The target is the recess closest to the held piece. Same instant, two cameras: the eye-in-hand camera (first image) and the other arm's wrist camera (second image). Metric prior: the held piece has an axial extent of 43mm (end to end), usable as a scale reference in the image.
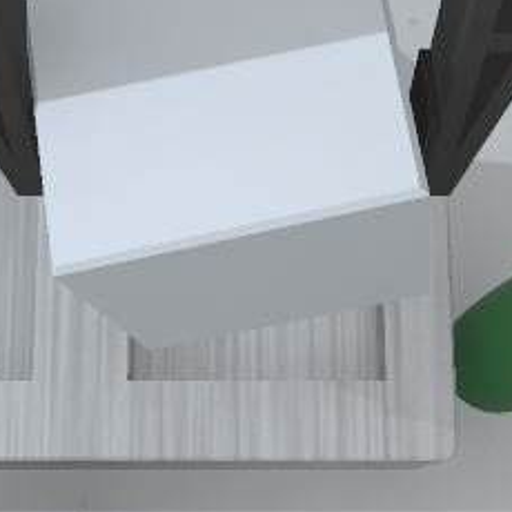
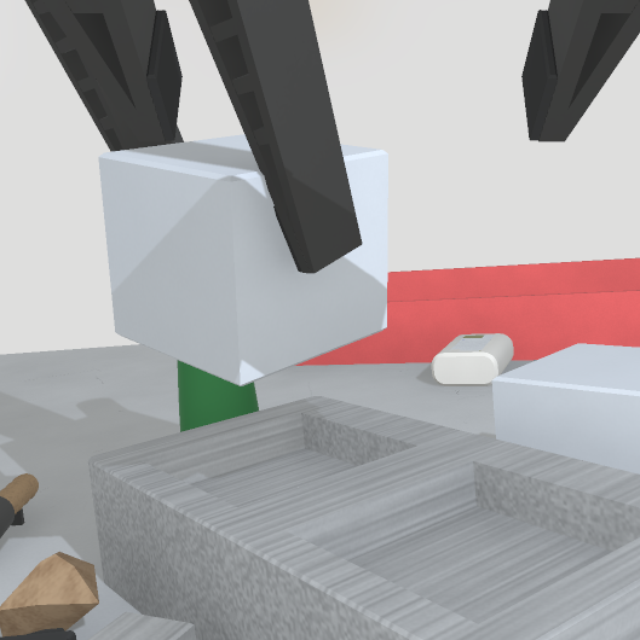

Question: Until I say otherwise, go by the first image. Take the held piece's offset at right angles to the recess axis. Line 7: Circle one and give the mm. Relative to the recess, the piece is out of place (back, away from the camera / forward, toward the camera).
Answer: Back, away from the camera, 2.4 mm

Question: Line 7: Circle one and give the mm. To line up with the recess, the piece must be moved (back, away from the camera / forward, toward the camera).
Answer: Forward, toward the camera, 2.4 mm

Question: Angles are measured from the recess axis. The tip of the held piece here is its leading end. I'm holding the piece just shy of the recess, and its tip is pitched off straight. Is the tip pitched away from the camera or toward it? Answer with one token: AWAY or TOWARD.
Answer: TOWARD

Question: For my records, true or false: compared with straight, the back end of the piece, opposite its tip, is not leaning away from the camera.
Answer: False

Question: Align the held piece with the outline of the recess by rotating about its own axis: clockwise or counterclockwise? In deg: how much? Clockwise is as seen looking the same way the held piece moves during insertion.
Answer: 9 degrees clockwise

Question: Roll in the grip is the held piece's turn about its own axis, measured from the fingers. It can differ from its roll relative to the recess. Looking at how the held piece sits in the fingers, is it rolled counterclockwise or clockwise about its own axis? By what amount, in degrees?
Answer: 9 degrees counterclockwise

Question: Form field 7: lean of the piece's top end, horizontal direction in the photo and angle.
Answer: Left, 11°

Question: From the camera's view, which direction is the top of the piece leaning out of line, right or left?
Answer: Left
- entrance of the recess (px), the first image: (256, 255)
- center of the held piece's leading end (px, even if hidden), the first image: (264, 192)
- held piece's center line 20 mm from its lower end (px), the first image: (241, 141)
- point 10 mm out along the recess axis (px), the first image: (257, 241)
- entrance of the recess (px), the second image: (274, 452)
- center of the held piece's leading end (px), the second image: (252, 333)
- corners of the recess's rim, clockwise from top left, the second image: (137, 459), (301, 412), (418, 445), (237, 507)
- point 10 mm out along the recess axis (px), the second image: (270, 412)
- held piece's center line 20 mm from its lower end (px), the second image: (248, 252)
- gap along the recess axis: 29.8 mm
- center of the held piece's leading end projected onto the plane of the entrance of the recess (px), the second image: (265, 454)
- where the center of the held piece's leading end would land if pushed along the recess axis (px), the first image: (259, 243)

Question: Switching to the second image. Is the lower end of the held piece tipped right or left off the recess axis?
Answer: left

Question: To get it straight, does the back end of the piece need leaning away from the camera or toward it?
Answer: Away from the camera

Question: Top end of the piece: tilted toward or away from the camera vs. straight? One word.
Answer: toward
